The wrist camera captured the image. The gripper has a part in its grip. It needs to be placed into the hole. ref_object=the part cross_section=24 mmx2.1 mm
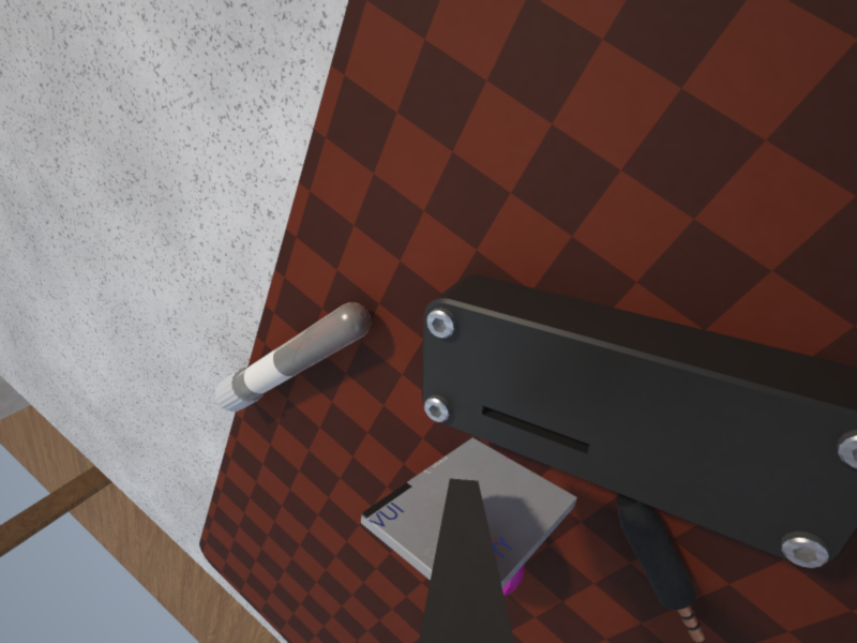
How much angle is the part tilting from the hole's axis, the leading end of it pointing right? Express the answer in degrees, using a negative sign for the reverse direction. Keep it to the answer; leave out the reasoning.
13

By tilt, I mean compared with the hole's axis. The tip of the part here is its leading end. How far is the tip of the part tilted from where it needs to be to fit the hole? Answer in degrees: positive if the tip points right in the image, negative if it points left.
+13°

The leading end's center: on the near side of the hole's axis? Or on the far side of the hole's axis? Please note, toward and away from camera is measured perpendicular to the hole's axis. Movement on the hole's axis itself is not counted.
Near side

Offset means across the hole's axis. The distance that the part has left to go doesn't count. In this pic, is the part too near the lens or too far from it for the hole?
Too near

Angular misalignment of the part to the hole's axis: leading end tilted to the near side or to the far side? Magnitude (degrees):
Far side, 5°

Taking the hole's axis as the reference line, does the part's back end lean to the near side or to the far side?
Near side

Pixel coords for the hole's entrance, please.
(532, 428)

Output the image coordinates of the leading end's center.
(520, 469)

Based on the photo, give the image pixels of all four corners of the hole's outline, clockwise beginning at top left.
(482, 405), (589, 444), (587, 453), (481, 414)

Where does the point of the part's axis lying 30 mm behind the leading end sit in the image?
(421, 554)

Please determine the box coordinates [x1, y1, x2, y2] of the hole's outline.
[481, 405, 589, 453]

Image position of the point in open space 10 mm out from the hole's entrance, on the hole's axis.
(516, 456)

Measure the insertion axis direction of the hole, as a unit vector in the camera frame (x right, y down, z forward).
[0.50, -0.42, 0.76]

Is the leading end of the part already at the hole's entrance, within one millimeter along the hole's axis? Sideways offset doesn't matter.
No

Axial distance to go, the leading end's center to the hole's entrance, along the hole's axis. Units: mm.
13.3 mm

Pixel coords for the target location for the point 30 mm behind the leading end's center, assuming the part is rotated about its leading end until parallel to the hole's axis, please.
(451, 594)

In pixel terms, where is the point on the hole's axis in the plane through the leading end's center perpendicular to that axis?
(510, 466)

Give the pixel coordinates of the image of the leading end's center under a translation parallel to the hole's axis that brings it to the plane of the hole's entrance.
(542, 430)
